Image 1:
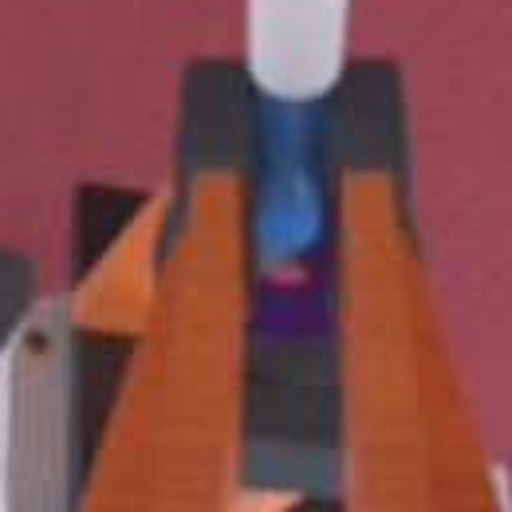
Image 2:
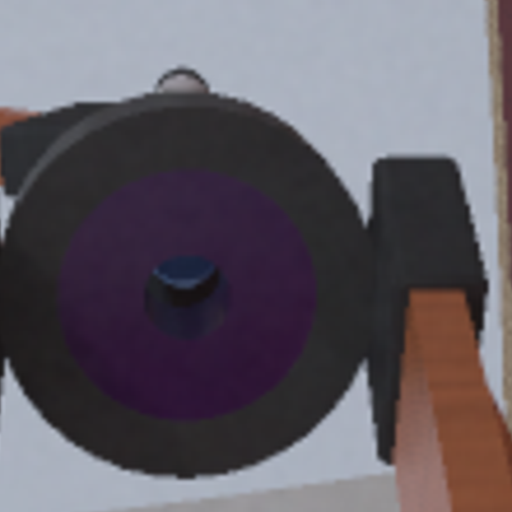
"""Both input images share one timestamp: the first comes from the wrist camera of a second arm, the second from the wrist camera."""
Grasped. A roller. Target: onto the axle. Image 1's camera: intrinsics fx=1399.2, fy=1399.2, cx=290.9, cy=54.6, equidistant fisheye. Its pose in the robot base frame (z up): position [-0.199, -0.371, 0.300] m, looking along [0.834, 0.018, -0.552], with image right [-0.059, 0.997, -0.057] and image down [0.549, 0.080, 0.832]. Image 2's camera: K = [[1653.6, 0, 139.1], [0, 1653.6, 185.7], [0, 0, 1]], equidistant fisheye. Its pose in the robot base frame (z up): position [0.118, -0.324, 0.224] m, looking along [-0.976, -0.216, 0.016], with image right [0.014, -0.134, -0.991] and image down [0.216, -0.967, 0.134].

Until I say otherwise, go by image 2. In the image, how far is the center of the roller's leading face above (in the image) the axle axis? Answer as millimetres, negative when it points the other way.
0.2
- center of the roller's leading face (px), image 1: [287, 255]
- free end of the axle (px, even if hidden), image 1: [287, 226]
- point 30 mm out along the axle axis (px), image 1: [282, 326]
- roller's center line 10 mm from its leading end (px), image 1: [285, 286]
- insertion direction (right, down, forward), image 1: [0.03, -0.58, -0.81]
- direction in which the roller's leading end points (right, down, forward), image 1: [0.03, -0.54, -0.84]
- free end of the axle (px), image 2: [182, 252]
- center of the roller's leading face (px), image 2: [181, 267]
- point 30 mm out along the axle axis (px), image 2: [183, 333]
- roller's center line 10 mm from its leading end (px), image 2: [186, 293]
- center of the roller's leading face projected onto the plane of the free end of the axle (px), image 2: [181, 250]
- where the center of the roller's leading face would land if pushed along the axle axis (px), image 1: [288, 227]

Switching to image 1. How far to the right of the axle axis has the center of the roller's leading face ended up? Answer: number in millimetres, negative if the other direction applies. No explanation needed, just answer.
0.2
